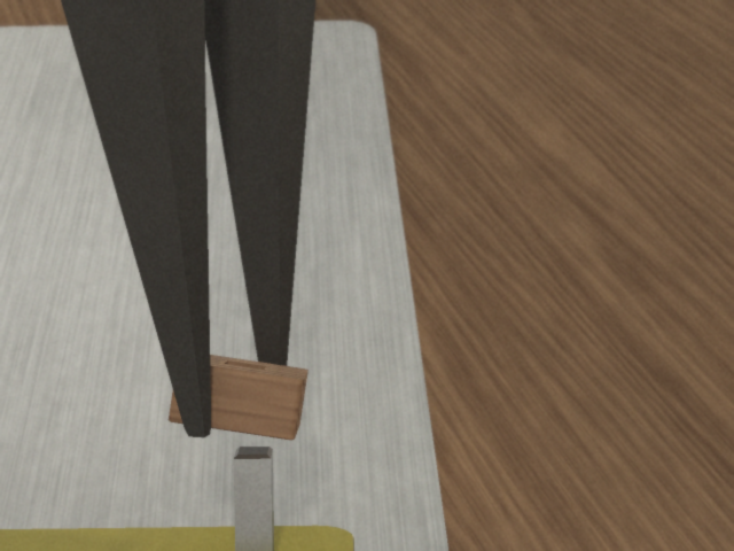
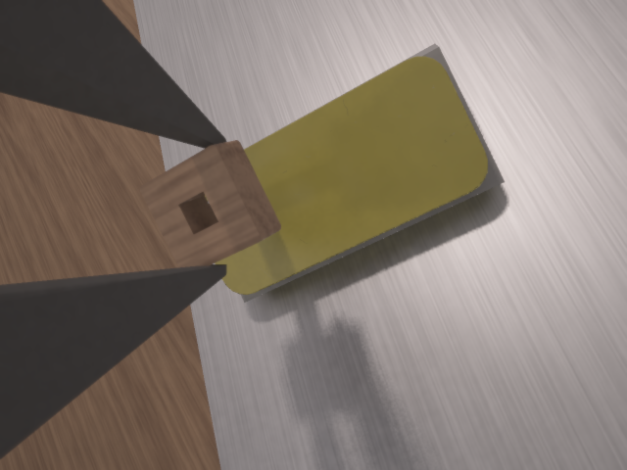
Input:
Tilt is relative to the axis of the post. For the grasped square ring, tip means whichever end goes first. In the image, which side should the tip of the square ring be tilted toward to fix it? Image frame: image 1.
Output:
Right
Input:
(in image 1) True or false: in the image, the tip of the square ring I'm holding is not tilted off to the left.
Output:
False
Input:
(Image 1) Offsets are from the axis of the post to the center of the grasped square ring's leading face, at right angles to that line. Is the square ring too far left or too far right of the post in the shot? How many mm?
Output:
Left, 3 mm
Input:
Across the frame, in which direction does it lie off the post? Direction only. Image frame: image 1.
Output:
left
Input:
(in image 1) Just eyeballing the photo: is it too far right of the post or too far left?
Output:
It's too far left.
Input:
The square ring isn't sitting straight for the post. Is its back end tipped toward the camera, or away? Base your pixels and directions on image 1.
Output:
Away
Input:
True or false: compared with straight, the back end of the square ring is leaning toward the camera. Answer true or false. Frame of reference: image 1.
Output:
false
